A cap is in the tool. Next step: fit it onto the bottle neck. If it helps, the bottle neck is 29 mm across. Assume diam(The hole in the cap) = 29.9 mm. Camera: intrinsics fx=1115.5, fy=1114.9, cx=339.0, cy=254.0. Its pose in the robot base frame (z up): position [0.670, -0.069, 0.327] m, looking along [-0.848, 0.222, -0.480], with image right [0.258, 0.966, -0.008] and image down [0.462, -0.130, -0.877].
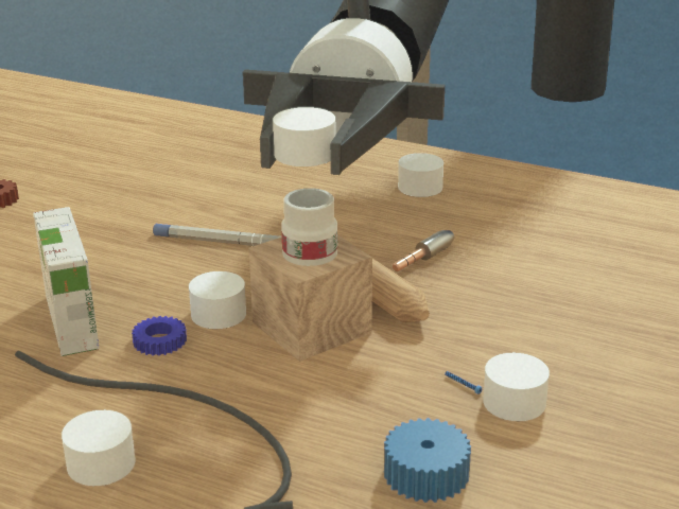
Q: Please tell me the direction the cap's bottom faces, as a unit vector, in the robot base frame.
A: [0.01, 0.00, -1.00]

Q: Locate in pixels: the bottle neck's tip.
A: [308, 198]

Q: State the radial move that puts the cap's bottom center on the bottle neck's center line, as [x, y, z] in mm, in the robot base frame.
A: [-4.7, 2.6, 0.0]

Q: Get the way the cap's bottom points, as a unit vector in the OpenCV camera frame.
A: [0.01, 0.88, 0.47]

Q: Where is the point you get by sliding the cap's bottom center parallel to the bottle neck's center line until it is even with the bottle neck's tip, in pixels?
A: [306, 202]

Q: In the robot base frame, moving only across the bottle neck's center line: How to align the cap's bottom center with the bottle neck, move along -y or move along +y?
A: +y

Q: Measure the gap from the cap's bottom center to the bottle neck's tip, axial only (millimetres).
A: 29.6 mm

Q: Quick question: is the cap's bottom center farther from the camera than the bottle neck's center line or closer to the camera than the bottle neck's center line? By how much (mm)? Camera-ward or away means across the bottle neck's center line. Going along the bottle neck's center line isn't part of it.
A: closer, 5.1 mm

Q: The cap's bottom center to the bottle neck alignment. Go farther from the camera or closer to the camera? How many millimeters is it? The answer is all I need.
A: farther, 5.1 mm

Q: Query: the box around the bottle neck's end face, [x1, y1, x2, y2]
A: [284, 188, 332, 209]

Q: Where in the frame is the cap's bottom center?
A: [305, 154]

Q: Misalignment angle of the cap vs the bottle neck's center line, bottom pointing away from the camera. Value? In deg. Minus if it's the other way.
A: 0

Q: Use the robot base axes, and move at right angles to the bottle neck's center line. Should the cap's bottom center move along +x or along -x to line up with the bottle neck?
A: -x
